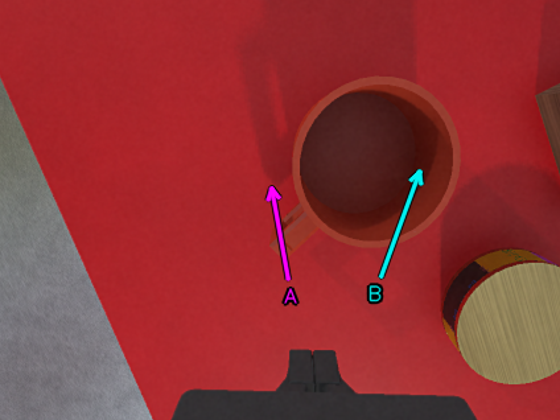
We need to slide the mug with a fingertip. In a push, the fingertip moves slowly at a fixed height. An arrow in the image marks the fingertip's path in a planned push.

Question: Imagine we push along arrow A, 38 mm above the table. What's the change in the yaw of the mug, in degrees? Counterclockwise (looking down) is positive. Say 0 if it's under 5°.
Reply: -31
